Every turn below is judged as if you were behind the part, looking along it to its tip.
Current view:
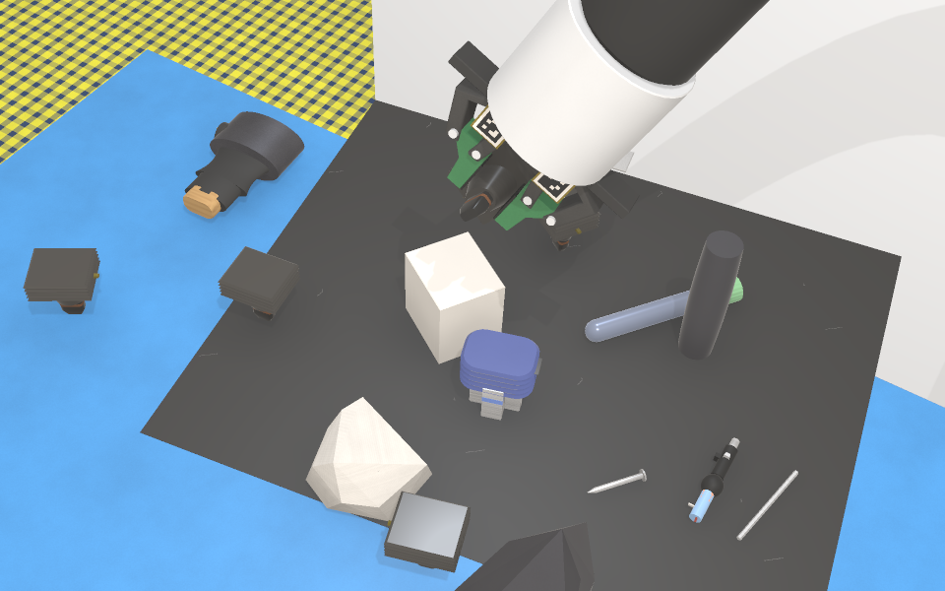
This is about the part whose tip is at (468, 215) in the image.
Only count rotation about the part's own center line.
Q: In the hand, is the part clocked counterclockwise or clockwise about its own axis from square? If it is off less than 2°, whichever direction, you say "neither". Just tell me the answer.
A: Counterclockwise
